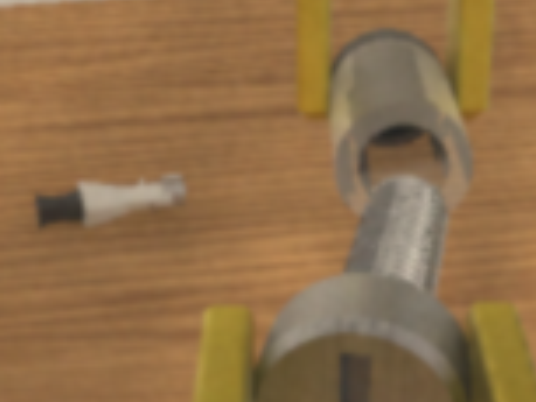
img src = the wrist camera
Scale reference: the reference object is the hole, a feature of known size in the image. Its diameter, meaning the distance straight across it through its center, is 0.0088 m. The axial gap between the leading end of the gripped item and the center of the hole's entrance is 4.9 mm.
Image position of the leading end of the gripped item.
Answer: x=406, y=213

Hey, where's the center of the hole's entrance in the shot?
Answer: x=403, y=167

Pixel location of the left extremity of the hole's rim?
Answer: x=358, y=176

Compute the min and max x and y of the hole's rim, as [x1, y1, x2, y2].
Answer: [358, 124, 449, 209]

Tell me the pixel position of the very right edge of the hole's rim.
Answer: x=449, y=158

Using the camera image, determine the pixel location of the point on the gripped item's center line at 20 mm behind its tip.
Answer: x=381, y=313

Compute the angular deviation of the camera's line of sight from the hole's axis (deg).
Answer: 22

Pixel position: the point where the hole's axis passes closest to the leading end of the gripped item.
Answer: x=408, y=187

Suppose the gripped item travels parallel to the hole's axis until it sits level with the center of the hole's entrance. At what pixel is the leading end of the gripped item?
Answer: x=402, y=192

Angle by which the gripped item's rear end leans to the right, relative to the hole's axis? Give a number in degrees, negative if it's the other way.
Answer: -10

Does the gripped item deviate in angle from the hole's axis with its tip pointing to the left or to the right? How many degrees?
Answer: 10° right

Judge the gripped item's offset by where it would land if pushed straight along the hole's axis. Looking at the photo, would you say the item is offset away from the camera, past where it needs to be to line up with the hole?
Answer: Yes

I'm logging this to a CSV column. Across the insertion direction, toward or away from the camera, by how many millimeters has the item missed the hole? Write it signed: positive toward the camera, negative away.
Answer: -3

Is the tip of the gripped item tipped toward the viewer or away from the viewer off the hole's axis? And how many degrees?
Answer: 3° away
